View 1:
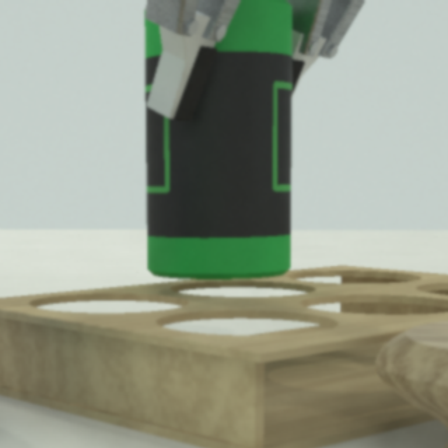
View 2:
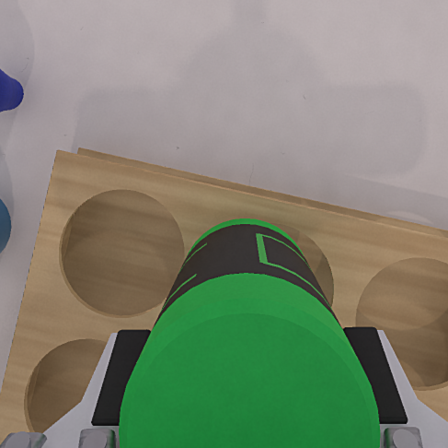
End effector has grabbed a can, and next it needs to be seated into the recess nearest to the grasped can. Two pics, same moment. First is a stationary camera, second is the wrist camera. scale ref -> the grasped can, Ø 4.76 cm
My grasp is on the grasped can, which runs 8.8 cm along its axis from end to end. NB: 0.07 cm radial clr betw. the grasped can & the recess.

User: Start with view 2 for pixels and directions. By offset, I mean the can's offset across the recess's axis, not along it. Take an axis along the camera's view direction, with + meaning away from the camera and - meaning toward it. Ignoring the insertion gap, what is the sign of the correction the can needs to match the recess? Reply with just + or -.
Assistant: +
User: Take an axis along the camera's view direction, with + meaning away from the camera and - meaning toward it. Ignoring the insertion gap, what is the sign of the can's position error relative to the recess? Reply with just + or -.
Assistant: -
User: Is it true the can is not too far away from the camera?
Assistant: Yes
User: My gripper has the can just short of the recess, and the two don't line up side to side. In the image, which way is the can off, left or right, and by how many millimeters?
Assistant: Left, 8.8 mm
